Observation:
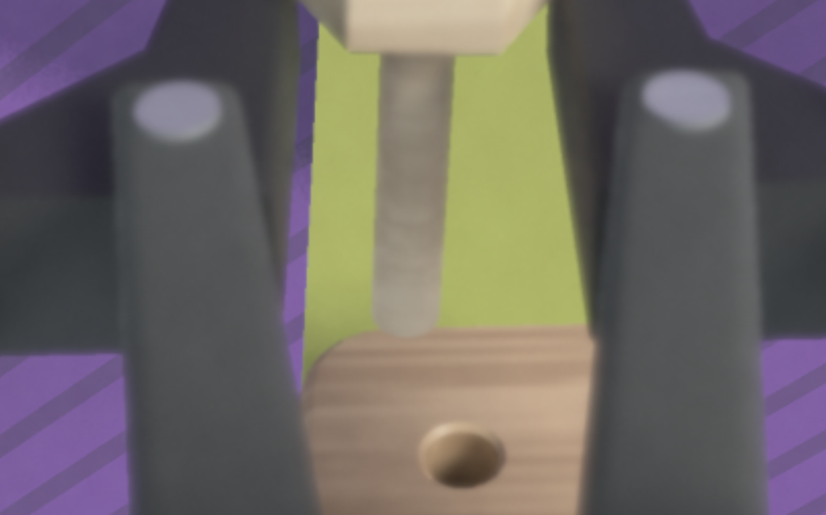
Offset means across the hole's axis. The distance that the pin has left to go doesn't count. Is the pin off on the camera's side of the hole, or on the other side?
the other side
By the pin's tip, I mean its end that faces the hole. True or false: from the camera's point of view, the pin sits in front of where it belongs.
False
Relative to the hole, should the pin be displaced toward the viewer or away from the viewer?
Toward the viewer
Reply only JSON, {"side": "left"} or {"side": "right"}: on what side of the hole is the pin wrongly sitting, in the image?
{"side": "left"}
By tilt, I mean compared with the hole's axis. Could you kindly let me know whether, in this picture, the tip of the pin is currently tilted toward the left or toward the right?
The tip is tilted toward the left.
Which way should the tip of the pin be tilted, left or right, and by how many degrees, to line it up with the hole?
Right, 3 degrees
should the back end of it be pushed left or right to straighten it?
left
